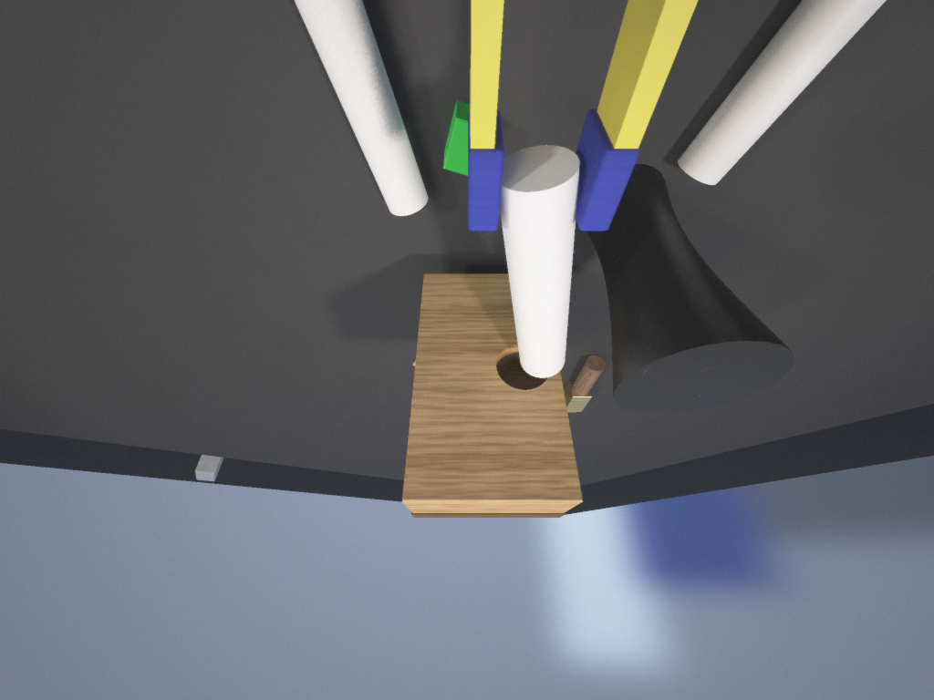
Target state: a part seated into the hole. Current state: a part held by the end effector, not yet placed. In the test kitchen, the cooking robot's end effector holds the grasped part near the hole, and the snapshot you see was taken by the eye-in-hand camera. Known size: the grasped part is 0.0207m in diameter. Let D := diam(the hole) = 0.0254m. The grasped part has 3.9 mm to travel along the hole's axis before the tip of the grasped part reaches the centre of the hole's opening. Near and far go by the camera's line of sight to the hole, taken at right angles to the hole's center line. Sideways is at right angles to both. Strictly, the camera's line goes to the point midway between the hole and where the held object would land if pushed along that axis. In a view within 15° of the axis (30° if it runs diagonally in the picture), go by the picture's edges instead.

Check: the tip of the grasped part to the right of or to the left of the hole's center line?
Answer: right

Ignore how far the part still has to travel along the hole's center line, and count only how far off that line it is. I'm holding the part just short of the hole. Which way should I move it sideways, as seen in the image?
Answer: Left.

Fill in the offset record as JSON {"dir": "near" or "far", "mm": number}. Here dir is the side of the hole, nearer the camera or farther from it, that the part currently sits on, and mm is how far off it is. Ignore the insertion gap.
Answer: {"dir": "far", "mm": 5}

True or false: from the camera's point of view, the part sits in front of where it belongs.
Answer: False

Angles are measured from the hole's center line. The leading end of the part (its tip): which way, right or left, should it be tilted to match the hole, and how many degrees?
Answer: Left, 11°

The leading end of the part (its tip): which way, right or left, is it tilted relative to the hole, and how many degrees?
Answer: Right, 11°
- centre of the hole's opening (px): (522, 366)
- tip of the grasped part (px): (542, 358)
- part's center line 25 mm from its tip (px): (541, 326)
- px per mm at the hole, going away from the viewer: 1.8
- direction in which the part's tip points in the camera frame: [0.20, 0.54, 0.82]
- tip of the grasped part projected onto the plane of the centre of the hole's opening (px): (540, 362)
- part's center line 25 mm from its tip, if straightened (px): (553, 326)
